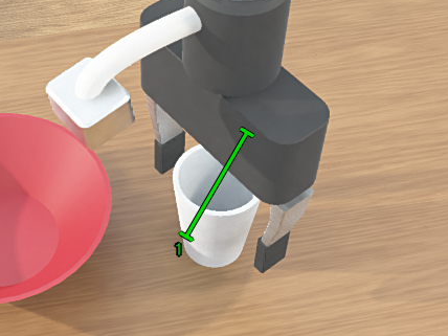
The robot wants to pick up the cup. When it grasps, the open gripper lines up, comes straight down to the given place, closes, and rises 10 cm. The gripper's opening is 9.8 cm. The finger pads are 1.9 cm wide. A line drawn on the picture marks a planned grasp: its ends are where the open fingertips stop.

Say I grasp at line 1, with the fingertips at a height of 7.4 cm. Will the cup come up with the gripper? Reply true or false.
true
